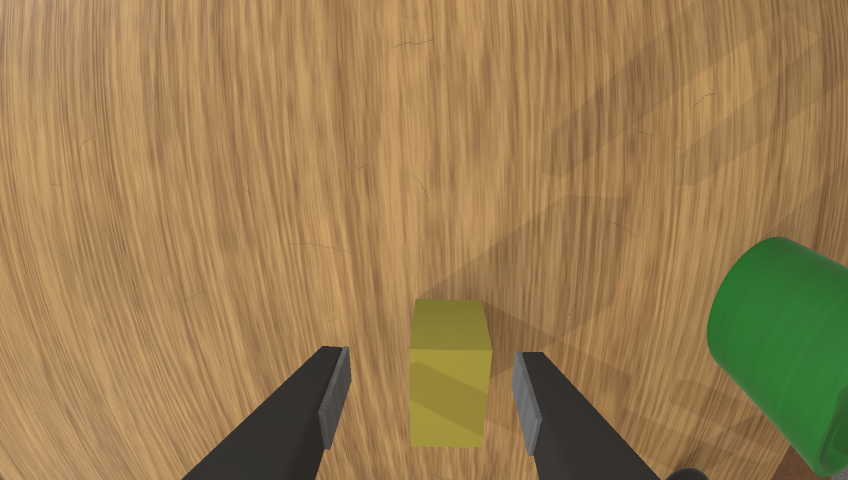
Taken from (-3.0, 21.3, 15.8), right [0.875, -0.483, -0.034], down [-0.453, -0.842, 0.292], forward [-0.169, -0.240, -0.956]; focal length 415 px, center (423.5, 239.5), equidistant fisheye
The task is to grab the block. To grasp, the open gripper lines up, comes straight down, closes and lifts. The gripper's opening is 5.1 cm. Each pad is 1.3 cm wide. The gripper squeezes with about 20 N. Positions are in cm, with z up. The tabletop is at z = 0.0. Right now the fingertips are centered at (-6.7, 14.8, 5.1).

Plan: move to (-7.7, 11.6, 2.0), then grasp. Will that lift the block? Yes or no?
Yes

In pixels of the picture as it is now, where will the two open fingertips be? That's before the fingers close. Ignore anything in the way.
(387, 388) and (510, 390)

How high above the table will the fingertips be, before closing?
2.0 cm
